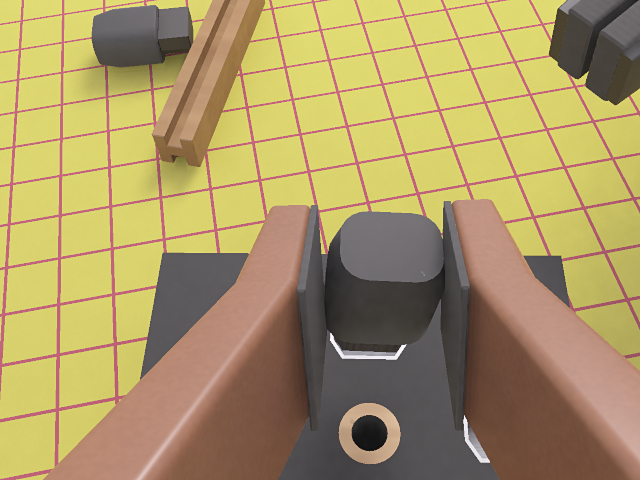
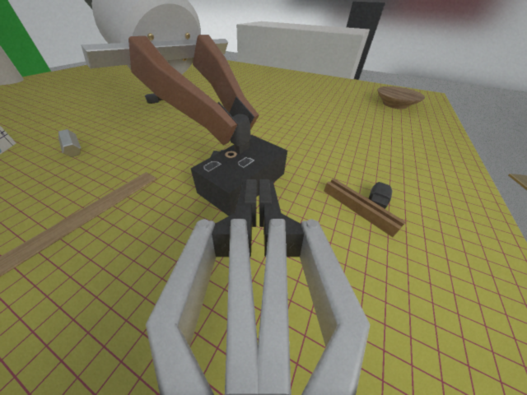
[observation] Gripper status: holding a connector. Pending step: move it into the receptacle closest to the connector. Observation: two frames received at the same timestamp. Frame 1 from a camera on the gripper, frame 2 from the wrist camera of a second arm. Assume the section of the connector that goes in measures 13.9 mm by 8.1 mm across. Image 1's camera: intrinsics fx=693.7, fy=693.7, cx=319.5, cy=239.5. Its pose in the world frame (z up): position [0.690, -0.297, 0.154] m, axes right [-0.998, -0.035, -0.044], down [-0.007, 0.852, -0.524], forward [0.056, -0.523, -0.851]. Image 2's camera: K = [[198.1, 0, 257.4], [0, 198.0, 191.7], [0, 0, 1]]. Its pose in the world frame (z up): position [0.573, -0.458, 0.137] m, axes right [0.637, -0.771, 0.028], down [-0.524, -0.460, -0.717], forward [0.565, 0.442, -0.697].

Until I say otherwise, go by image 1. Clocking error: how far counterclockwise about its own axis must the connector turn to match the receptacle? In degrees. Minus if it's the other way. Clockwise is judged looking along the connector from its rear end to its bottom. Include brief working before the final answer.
Across its bottom, its midline runs from (330, 329) to (407, 332)
Matched to the receptacle, that would run from (330, 329) to (407, 333)
So it's rolled about 1° counterclockwise
Final answer: -1
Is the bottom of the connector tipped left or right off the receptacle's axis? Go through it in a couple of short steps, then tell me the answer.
Bottom at (369, 331)
20 mm back along its center line: (383, 278)
If it were straight, that would be at (371, 278)
The difference has a component of 11.8 px right
At about 6.43 px/mm, that's 11.8 / 6.43 = 1.8 mm
Its rear end leans asin(1.8 / 20) = 5° that way, so its bottom points left
Final answer: Left
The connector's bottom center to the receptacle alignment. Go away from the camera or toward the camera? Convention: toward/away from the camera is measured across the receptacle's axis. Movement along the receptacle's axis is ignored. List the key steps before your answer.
Image 1: bottom at (369, 331), receptacle at (369, 336)
Image 2: bottom at (241, 149), receptacle at (245, 161)
Let g be the gap along the axis, d the offset away from image 1's camera, and s the offset to the right in image 1
s ≈ 0.0 mm
In image 1 it looks 0.9 mm out along the axis: 0.4 g + 0.92 d = 0.9
In image 2 it looks 11.6 mm out along the axis: 0.81 g - 0.41 d - 0.41 s = 11.6
Solving: g = 12.1 mm, d = -4.3 mm
Final answer: Away
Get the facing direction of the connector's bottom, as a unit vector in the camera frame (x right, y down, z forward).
[-0.05, 0.52, 0.85]
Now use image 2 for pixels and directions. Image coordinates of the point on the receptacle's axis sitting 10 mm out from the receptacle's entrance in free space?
(245, 152)
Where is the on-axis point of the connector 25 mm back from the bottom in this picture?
(239, 124)
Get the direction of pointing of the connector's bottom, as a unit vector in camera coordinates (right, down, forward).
[0.03, 0.66, 0.75]
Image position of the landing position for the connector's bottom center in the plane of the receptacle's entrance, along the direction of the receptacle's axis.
(242, 160)
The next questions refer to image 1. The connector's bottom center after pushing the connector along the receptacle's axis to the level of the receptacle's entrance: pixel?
(368, 356)
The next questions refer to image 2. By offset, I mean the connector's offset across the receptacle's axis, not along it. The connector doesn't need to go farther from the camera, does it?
No, it doesn't.
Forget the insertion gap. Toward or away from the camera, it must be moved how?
Toward the camera
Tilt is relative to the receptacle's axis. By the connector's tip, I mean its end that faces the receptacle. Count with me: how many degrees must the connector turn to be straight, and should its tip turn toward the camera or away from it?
4 degrees, toward the camera.
